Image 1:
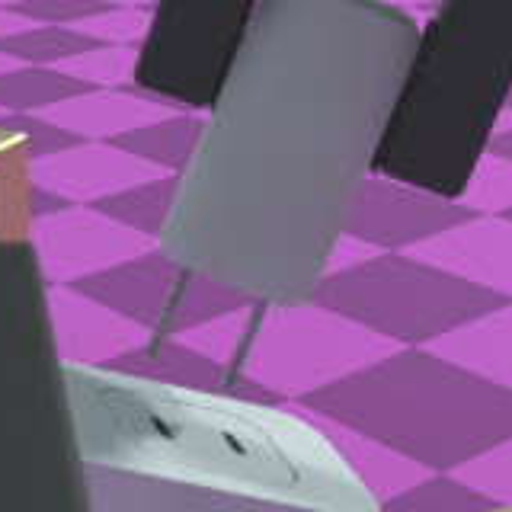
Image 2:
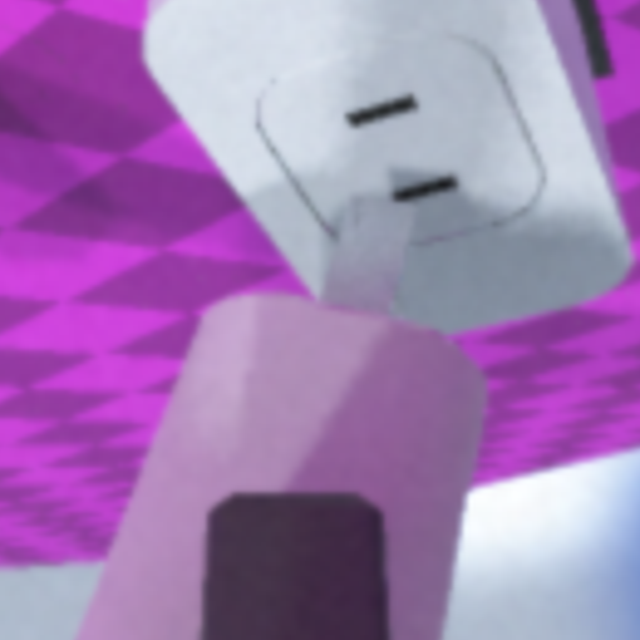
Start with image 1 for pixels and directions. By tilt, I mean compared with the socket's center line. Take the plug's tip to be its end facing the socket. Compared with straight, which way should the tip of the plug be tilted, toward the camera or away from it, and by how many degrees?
Away from the camera, 15°

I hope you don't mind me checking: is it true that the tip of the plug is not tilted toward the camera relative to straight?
No

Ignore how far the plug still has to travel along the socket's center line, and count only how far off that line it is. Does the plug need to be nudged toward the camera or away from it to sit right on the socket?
Toward it

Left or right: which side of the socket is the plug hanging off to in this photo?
left

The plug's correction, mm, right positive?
5.3 mm

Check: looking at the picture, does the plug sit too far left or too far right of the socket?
Too far left
